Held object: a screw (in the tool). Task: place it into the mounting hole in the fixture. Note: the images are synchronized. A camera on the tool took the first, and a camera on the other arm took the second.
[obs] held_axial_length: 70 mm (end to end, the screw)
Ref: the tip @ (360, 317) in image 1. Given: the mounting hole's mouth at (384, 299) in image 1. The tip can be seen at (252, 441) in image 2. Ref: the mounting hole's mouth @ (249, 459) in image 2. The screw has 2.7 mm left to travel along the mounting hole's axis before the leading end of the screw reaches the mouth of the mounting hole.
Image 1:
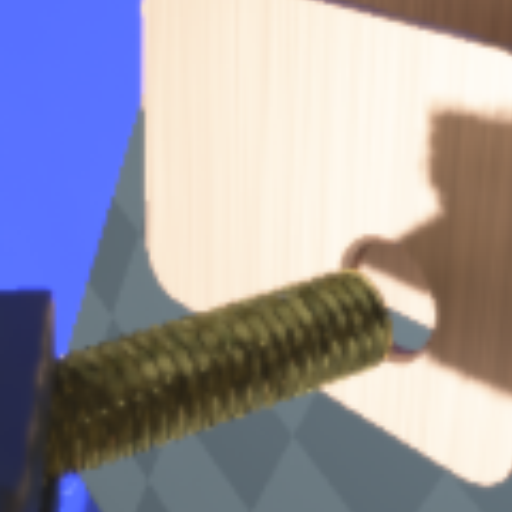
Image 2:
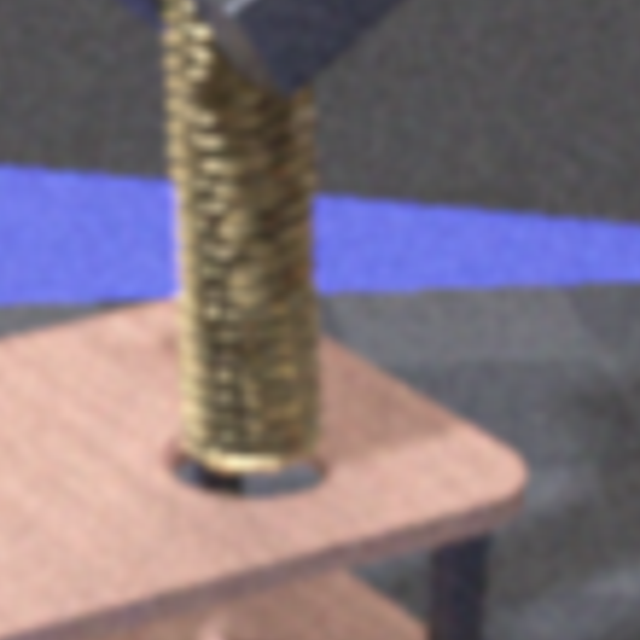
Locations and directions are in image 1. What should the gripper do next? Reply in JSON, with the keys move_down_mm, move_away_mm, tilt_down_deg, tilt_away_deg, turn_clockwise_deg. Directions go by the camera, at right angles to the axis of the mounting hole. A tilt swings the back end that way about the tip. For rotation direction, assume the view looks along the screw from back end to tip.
{"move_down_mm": -0.9, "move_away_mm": -1.7, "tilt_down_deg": 2, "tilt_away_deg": -3, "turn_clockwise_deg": 0}
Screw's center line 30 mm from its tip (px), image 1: (128, 394)
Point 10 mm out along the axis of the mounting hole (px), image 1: (317, 325)
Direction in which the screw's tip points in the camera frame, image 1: [0.85, -0.22, 0.49]
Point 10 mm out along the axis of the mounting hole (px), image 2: (252, 354)
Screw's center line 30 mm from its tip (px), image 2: (242, 117)
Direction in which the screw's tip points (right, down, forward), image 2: [0.12, 0.89, 0.43]
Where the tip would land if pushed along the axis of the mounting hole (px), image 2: (251, 469)
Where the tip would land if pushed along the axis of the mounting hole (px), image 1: (377, 310)
